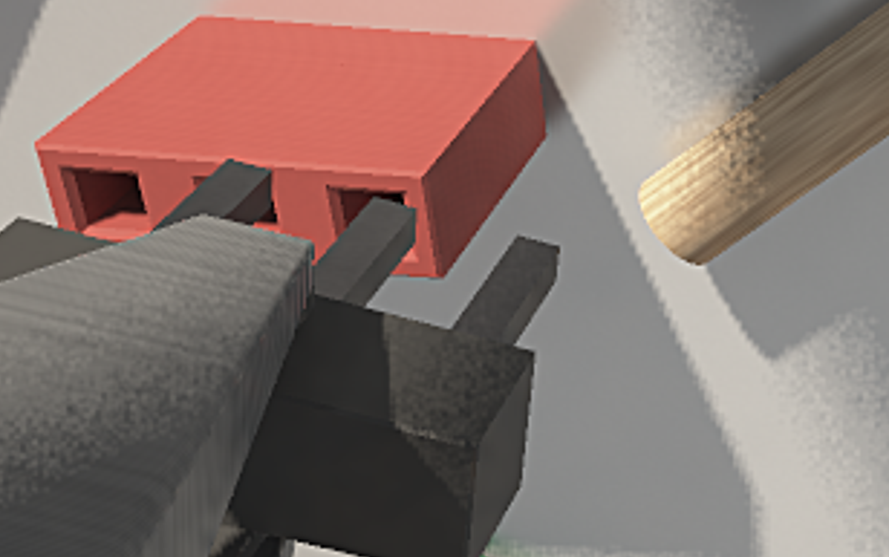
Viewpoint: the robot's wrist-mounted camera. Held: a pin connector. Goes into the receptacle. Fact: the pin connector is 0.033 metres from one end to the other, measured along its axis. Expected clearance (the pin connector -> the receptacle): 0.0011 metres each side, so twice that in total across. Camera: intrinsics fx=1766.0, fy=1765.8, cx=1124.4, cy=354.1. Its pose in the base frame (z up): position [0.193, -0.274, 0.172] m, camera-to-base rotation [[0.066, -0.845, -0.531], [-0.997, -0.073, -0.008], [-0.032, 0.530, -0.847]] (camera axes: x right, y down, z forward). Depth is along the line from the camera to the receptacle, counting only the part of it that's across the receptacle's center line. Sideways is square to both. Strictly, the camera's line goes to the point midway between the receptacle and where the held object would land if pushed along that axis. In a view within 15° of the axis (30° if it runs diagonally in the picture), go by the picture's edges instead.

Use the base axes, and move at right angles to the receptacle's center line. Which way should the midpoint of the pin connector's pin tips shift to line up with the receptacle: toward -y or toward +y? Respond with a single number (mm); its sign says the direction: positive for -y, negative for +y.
-19.1

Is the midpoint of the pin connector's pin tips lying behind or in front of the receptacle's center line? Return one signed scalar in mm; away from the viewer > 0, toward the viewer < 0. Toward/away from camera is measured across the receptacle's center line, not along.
-17.8

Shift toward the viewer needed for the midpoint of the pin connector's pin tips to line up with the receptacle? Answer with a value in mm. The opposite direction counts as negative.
-17.8

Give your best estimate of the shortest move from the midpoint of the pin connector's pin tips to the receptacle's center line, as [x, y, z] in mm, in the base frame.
[-6.6, 19.1, 0.0]

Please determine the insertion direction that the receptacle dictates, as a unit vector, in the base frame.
[0.00, 0.00, -1.00]

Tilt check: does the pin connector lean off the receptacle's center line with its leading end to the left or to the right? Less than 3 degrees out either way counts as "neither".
neither

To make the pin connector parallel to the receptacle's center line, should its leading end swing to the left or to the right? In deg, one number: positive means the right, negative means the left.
0

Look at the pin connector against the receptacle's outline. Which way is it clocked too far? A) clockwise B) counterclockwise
A

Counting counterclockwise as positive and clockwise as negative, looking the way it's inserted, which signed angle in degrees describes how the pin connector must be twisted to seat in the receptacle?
12°

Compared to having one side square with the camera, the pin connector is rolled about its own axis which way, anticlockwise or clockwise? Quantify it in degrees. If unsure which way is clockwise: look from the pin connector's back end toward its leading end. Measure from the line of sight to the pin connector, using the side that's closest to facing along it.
Anticlockwise, 28 degrees

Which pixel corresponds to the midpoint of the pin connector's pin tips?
[394, 220]

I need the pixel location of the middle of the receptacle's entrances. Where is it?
[240, 214]

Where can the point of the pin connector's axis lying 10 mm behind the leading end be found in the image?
[343, 281]

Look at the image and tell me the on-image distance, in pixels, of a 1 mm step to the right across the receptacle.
12.0

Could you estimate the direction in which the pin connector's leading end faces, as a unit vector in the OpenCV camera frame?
[0.06, -0.55, 0.84]

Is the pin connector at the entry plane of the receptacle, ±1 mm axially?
No

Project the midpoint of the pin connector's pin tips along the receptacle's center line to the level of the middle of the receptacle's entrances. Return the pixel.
[440, 164]

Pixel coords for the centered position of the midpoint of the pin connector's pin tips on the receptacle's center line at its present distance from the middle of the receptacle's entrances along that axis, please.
[183, 271]
